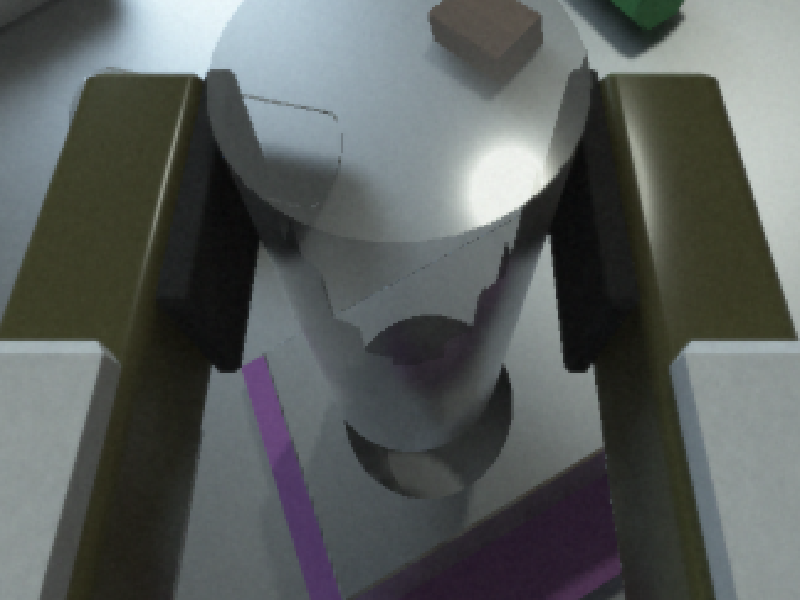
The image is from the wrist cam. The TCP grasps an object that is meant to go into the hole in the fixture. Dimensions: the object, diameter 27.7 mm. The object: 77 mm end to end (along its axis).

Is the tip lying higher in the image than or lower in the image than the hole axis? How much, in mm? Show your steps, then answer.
Tip at [411, 357], hole at [426, 400]
Gap along the axis ≈ 15.5 mm
Pushed straight in, it lands at [428, 380]
Its miss has a component of 19.8 px toward the top of the picture
Scale that way ≈ 5.98 px/mm
Offset = 19.8 / 5.98 = 3.3 mm
=> 3.3 mm higher
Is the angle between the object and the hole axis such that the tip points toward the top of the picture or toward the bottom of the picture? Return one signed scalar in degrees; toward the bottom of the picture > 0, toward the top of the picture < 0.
1
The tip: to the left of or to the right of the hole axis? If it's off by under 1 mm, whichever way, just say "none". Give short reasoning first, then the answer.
Tip at [411, 357], hole at [426, 400]
Gap along the axis ≈ 15.5 mm
Pushed straight in, it lands at [428, 380]
Its miss has a component of 1.5 px to the right
Scale that way ≈ 5.54 px/mm
Offset = 1.5 / 5.54 = 0.3 mm
=> none
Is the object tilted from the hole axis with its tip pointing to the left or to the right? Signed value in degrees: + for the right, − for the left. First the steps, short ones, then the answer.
Tip at [411, 357]
50 mm back along its center line: [406, 223]
If it were straight, that would be at [321, 230]
The difference has a component of 82.6 px to the right
At about 9.39 px/mm, that's 82.6 / 9.39 = 8.8 mm
Its top leans asin(8.8 / 50) = 10° that way, so its tip points to the left
=> -10
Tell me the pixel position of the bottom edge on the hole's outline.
[427, 499]
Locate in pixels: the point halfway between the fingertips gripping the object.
[404, 123]
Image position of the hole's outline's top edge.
[426, 314]
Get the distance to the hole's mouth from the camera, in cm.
13.5 cm
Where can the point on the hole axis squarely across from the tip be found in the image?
[410, 379]
